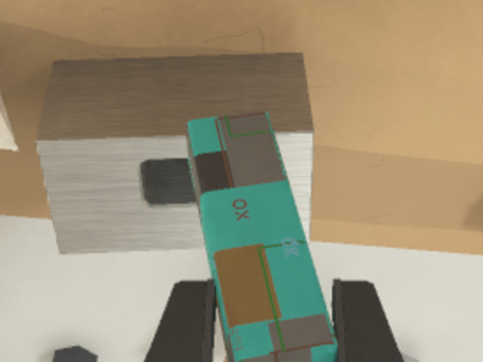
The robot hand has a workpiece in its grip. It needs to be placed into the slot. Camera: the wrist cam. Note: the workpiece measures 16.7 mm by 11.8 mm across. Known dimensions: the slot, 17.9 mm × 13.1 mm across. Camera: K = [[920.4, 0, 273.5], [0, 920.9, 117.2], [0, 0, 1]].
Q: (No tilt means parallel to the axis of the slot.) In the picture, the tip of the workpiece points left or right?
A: left
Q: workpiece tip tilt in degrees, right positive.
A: -8
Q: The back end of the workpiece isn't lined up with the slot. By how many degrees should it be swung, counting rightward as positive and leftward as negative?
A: -8°
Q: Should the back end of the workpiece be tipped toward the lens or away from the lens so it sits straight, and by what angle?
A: Toward the lens, 4°
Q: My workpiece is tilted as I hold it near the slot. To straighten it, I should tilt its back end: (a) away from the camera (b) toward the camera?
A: b
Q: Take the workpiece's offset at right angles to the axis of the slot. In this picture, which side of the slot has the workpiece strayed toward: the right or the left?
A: It has strayed toward the right.
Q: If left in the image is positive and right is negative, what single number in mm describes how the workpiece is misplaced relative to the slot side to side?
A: -8.9 mm
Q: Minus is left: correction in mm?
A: -8.9 mm
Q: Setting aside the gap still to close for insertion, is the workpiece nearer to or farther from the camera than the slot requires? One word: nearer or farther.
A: nearer
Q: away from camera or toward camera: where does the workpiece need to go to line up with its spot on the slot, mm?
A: away from camera, 15.8 mm
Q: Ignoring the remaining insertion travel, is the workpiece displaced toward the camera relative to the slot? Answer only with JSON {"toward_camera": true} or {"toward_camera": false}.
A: {"toward_camera": true}
